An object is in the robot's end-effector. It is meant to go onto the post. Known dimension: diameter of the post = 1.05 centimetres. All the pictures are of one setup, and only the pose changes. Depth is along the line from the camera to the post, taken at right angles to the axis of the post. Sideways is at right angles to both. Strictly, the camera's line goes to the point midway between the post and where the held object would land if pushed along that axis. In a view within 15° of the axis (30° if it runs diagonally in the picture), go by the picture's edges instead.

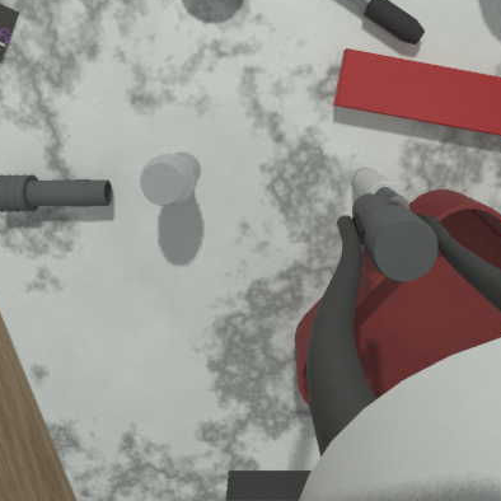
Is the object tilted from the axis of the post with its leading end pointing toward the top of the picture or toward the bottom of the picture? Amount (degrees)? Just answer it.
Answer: 0°
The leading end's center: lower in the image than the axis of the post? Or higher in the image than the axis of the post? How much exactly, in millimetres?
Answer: lower, 0.9 mm
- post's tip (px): [397, 207]
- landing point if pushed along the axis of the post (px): [369, 210]
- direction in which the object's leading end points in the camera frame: [0.00, -0.20, 0.98]

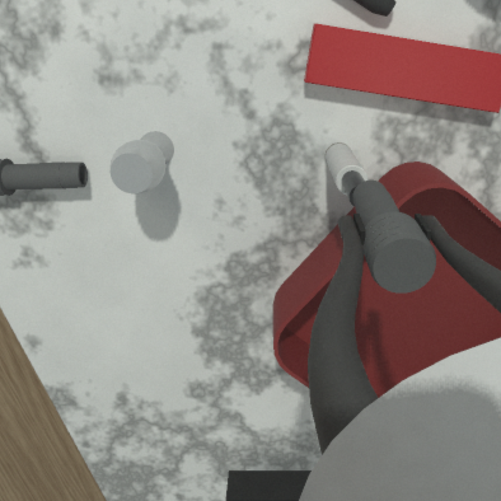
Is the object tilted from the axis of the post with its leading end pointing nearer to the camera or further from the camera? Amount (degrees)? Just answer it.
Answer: nearer, 2°
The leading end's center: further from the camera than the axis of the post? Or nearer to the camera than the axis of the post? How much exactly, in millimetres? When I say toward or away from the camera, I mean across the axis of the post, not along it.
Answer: nearer, 0.3 mm
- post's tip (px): [360, 196]
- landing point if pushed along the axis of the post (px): [367, 192]
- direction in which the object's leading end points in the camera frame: [0.00, -0.37, 0.93]

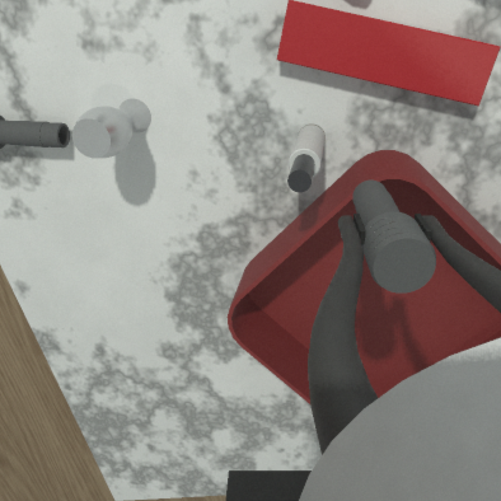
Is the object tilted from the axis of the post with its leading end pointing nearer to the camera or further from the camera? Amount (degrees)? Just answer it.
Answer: 0°
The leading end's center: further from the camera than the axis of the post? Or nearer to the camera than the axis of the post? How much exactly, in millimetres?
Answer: further, 3.9 mm
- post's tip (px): [299, 181]
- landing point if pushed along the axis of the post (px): [369, 194]
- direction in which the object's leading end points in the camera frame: [0.00, -0.37, 0.93]

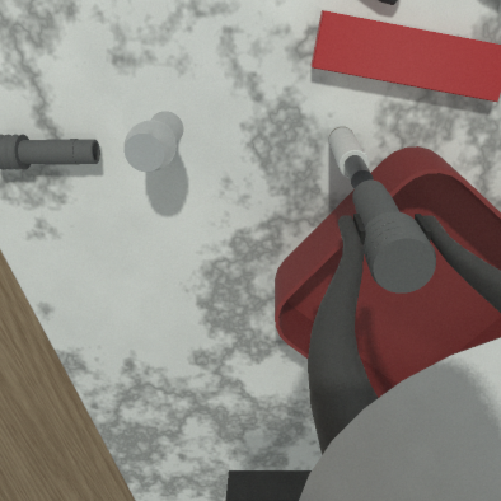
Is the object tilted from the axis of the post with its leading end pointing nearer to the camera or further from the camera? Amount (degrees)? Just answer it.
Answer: 0°
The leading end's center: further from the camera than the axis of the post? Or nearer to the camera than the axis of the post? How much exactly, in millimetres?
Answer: 0.0 mm
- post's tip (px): [362, 180]
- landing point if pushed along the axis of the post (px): [362, 180]
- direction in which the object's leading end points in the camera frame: [0.00, -0.37, 0.93]

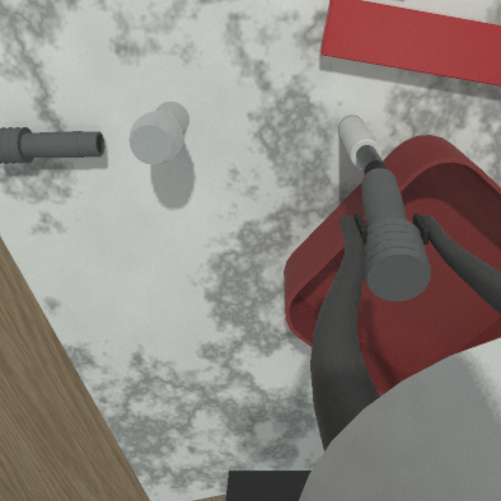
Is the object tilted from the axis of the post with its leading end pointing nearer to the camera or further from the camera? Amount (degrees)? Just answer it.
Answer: nearer, 5°
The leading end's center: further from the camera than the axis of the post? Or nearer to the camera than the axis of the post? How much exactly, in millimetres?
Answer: nearer, 0.8 mm
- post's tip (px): [375, 171]
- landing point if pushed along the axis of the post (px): [372, 171]
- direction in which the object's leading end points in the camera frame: [0.08, -0.53, 0.85]

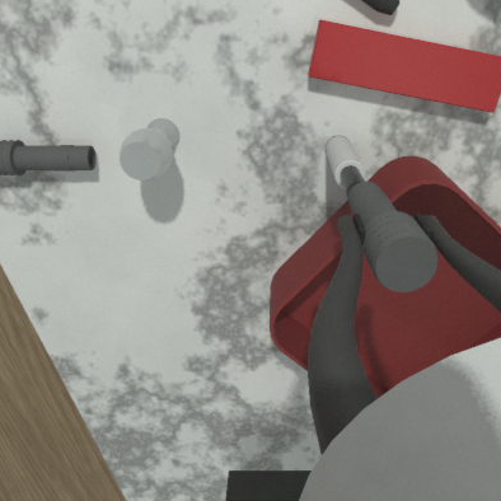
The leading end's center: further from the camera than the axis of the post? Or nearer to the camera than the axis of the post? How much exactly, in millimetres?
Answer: nearer, 3.8 mm
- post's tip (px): [357, 192]
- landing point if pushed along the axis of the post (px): [358, 183]
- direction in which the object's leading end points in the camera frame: [-0.04, -0.36, 0.93]

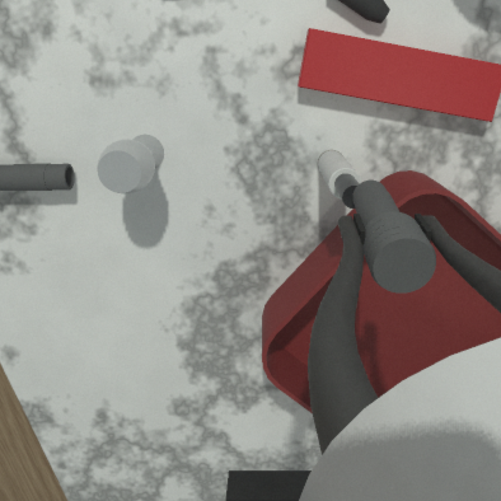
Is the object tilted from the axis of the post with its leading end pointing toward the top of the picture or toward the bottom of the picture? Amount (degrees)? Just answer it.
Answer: up, 6°
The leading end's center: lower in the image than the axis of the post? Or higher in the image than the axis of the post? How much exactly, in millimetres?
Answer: higher, 0.7 mm
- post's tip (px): [354, 197]
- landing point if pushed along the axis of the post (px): [369, 195]
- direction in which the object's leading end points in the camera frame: [0.00, -0.37, 0.93]

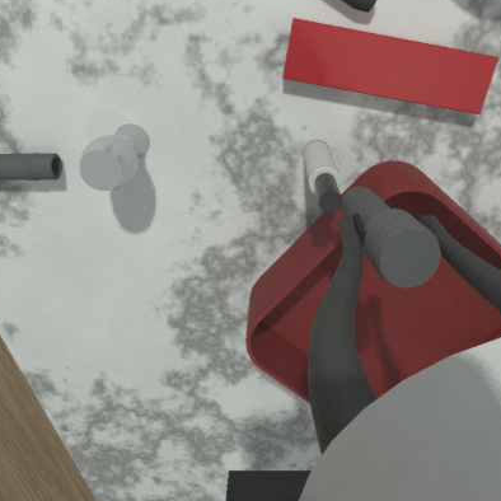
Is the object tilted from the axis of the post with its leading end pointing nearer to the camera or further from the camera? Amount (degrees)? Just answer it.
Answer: further, 3°
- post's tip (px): [330, 202]
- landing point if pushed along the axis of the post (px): [357, 200]
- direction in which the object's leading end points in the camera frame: [-0.10, -0.29, 0.95]
